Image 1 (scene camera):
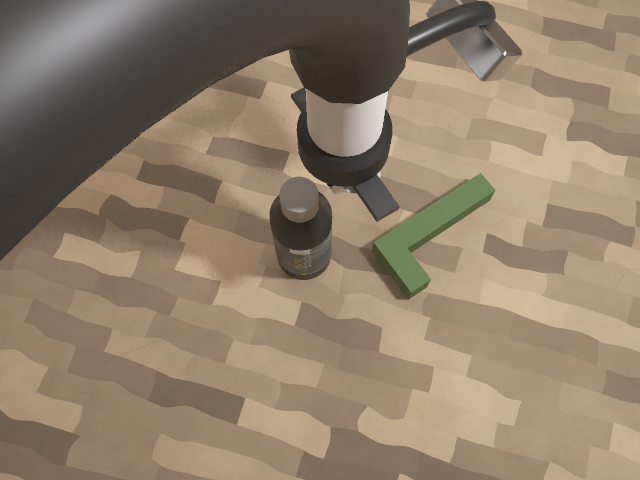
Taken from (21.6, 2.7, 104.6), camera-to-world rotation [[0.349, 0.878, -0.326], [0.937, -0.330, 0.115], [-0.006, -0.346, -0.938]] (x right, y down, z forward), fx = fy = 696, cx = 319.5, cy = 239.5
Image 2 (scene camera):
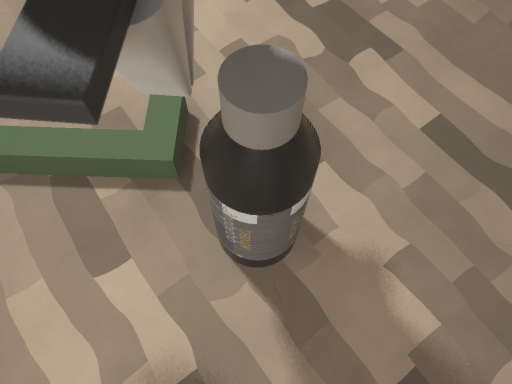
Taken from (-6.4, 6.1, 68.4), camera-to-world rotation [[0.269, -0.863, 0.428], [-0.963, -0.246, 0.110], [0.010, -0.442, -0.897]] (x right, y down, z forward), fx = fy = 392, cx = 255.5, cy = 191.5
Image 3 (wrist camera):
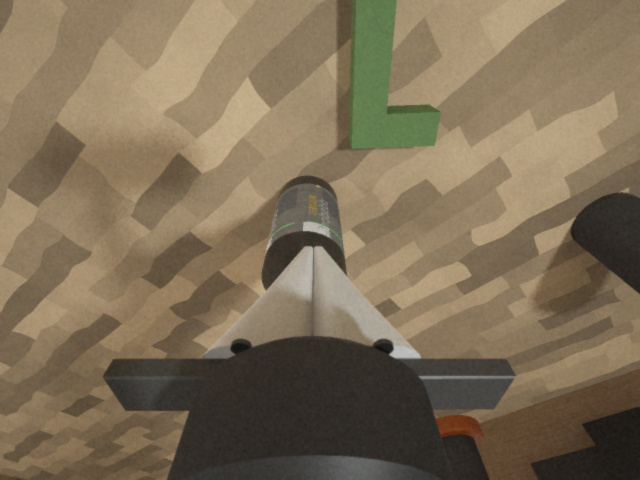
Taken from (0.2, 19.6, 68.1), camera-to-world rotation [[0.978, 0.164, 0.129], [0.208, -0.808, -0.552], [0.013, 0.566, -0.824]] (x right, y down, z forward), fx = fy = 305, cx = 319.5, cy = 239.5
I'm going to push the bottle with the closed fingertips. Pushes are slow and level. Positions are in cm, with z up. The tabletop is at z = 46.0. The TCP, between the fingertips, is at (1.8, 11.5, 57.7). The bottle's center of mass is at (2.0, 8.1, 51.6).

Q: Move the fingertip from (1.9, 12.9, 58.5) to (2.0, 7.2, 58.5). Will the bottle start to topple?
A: Yes
